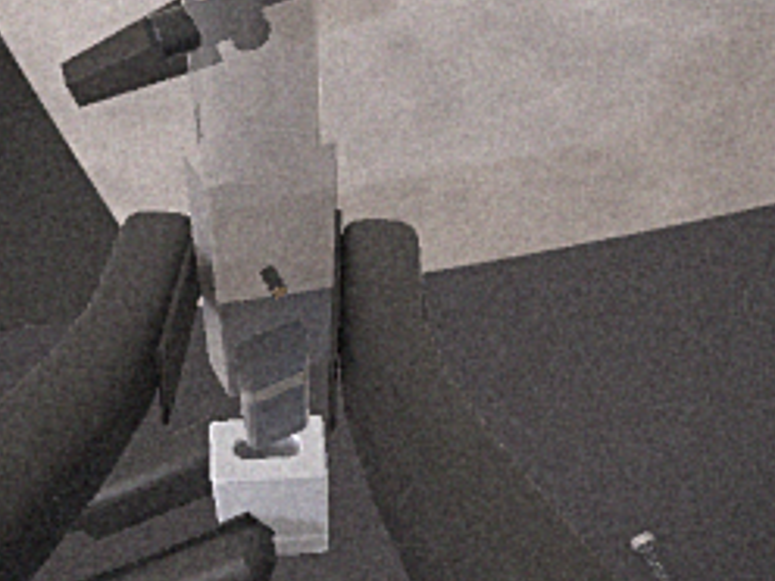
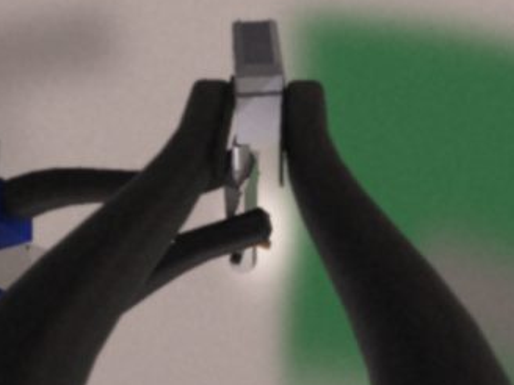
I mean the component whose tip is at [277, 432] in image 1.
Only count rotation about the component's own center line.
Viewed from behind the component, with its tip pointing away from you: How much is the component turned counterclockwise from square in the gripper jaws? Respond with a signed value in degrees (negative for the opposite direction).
30
